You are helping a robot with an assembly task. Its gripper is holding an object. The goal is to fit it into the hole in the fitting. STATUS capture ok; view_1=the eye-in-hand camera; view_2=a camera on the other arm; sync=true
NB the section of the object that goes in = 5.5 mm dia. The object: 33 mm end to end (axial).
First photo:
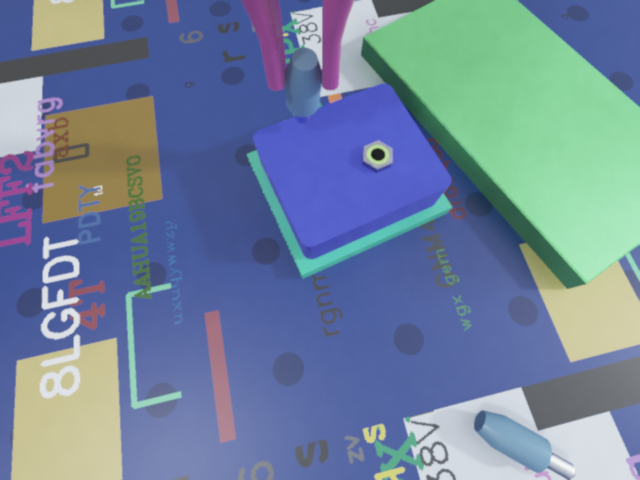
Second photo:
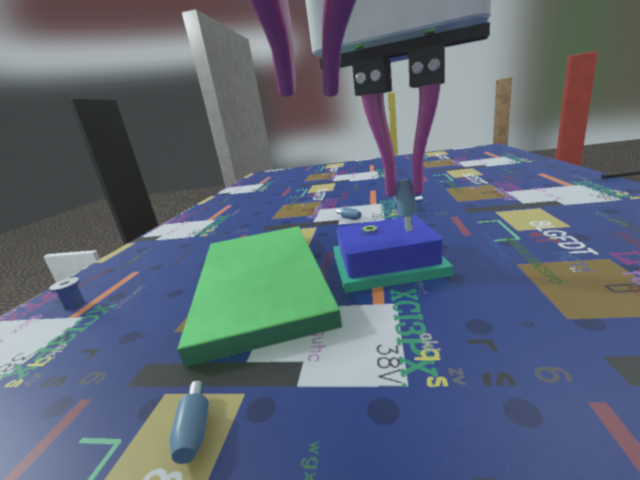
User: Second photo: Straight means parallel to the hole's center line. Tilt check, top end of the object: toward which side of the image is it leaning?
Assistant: Left
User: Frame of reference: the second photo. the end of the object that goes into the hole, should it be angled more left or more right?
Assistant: left
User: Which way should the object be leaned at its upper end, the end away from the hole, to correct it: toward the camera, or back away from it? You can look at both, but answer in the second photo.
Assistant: Toward the camera
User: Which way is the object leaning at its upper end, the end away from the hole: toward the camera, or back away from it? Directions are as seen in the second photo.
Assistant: Back away from it
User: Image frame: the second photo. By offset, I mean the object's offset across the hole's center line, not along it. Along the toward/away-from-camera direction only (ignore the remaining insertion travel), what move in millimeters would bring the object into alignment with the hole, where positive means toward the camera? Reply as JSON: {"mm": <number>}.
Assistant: {"mm": -19.7}
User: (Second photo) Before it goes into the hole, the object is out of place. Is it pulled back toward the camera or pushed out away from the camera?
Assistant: Pulled back
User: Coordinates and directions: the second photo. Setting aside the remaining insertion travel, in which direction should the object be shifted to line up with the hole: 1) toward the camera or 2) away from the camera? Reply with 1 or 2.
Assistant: 2
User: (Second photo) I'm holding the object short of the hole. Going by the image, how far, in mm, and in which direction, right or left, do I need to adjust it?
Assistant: 26.0 mm, left
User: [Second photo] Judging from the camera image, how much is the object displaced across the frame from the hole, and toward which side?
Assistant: 26.0 mm toward the right
